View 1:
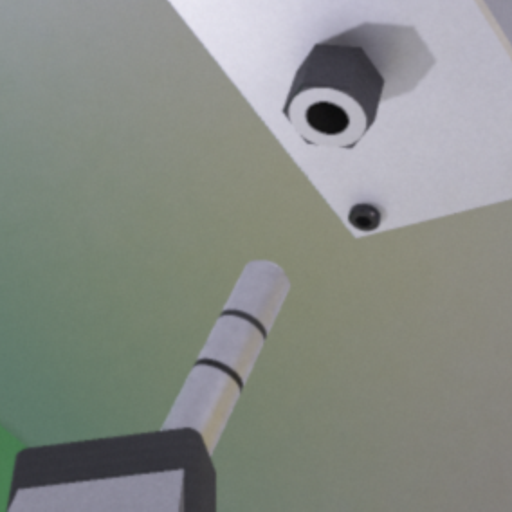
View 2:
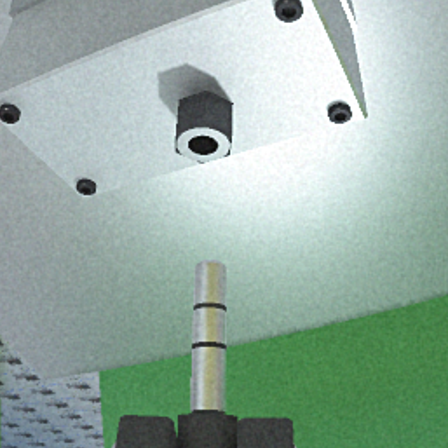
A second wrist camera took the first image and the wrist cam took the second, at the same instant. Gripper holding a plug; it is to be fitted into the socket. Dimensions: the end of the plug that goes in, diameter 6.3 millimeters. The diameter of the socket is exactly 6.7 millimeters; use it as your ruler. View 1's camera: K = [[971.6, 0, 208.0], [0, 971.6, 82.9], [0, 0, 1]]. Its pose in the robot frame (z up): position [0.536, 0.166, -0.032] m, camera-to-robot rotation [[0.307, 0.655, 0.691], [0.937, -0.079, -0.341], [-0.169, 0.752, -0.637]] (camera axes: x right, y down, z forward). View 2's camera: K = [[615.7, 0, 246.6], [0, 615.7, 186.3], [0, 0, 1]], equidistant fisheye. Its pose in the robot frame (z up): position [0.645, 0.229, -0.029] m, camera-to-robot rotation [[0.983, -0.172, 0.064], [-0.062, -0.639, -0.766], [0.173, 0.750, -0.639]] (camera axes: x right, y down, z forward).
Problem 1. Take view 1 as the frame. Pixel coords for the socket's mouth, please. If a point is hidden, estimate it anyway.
(327, 118)
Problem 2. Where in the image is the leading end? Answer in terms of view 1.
(269, 272)
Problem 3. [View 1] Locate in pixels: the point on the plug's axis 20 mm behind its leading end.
(206, 400)
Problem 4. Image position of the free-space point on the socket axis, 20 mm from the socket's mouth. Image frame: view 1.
(298, 215)
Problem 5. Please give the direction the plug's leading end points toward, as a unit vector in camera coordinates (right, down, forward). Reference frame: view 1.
[0.41, -0.62, 0.67]
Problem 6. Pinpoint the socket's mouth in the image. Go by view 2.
(203, 145)
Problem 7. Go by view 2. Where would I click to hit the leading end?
(211, 263)
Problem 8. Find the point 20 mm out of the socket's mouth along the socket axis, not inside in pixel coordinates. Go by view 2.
(198, 222)
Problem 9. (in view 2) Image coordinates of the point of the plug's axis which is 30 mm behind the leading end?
(207, 416)
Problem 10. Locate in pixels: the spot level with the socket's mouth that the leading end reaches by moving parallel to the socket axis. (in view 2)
(215, 152)
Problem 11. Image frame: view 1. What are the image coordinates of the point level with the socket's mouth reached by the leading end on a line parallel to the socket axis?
(313, 130)
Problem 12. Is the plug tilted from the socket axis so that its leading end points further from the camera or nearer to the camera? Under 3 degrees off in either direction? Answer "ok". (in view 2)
nearer
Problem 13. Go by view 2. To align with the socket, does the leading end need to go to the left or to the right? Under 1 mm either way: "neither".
left
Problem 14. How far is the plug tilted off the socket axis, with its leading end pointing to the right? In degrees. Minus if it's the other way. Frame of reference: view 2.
-1
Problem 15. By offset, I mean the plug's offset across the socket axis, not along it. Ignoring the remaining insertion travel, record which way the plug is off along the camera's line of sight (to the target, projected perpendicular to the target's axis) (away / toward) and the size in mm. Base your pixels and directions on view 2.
Away, 2.3 mm
